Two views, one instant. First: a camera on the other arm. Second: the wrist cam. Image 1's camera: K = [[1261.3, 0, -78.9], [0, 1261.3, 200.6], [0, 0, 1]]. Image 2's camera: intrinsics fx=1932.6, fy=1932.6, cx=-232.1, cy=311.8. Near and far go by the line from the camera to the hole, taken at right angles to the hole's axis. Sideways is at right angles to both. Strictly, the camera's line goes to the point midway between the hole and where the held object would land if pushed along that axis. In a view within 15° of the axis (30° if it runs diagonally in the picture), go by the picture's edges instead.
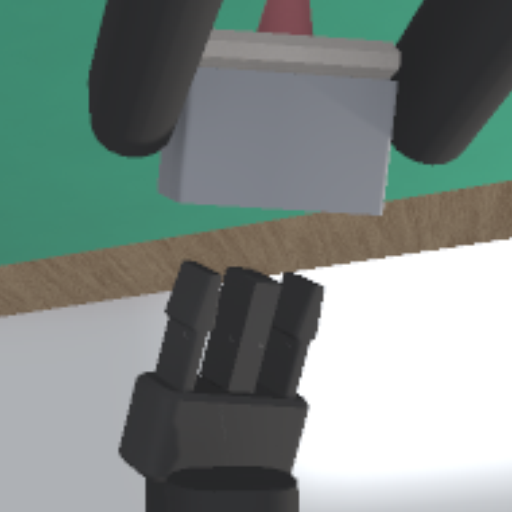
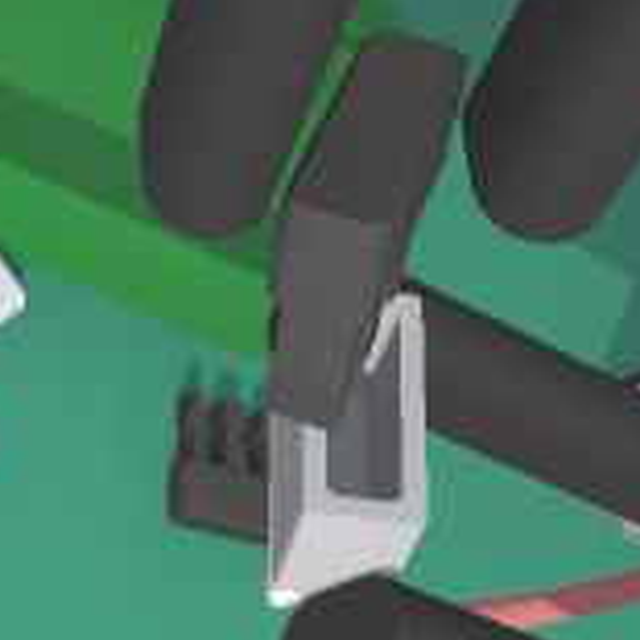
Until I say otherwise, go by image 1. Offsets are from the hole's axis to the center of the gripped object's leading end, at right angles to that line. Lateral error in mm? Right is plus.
-0.8 mm
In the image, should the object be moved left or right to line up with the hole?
Right
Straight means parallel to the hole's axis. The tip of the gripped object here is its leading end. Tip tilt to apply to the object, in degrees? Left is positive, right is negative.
+8°
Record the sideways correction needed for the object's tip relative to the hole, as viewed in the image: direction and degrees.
Left, 8°
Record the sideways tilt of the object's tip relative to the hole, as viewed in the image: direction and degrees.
Right, 8°
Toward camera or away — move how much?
5.9 mm toward the camera.
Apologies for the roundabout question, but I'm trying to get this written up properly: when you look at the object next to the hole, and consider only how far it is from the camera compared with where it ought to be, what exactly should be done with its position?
Move it closer to the camera
